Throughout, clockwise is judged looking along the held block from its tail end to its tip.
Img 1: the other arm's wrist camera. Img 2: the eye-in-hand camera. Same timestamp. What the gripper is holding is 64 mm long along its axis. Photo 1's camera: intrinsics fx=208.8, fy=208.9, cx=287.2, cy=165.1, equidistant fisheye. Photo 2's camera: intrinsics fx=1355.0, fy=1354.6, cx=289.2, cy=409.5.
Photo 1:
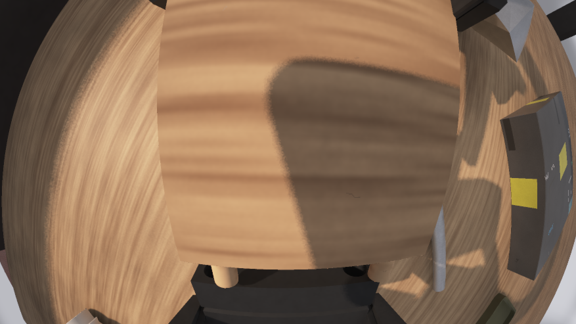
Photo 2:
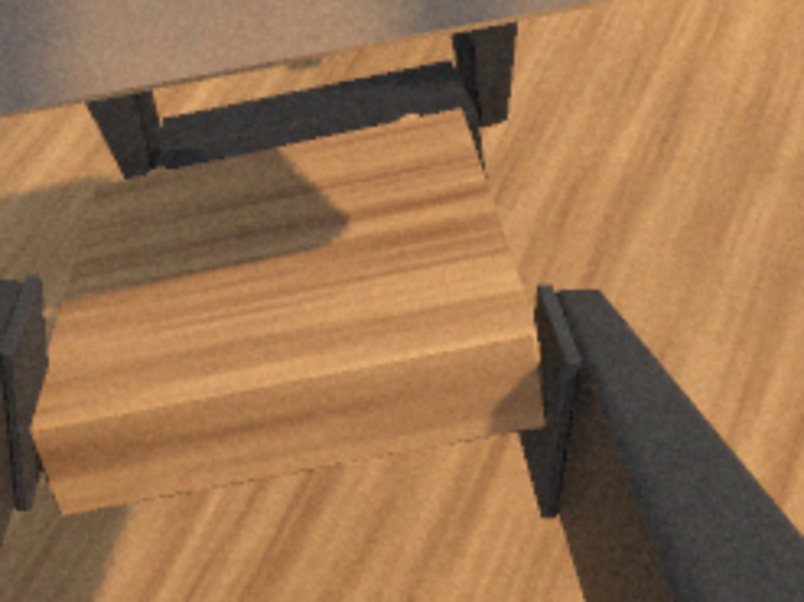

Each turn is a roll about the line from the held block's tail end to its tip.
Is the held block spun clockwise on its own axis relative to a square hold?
no
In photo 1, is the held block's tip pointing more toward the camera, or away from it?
away
